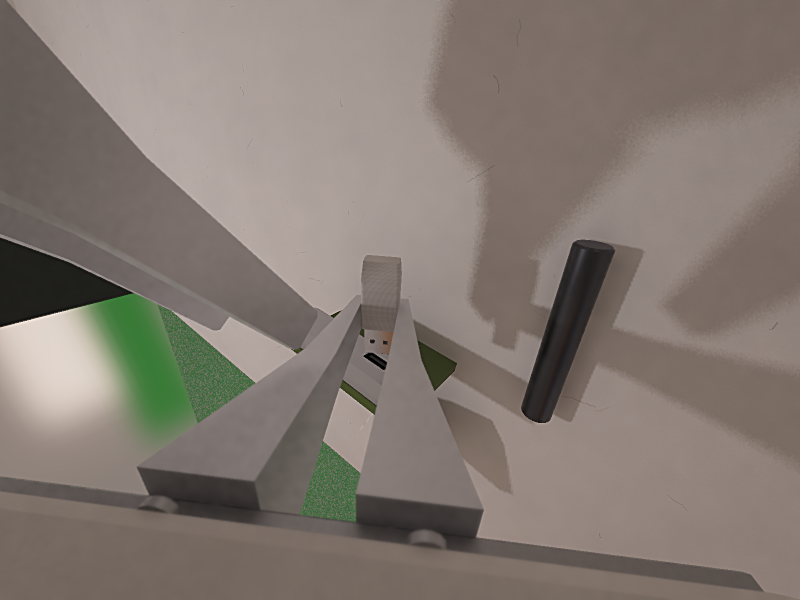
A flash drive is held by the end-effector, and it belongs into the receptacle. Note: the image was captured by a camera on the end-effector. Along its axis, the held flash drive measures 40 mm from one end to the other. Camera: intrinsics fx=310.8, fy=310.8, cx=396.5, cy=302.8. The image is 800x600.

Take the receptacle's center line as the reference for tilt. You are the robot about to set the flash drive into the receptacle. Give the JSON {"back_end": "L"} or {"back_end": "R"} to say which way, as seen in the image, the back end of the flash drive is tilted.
{"back_end": "L"}
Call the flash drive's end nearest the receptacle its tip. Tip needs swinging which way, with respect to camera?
Away from the camera.
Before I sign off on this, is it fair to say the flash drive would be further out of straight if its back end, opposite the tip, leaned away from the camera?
Yes
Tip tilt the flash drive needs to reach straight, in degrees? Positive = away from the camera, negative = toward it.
+6°
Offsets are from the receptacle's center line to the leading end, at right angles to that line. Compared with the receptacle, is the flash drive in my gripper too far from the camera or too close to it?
It's too close to the camera.
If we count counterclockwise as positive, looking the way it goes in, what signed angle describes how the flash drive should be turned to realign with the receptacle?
-33°
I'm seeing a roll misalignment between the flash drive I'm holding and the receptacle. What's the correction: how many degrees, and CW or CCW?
33° CW
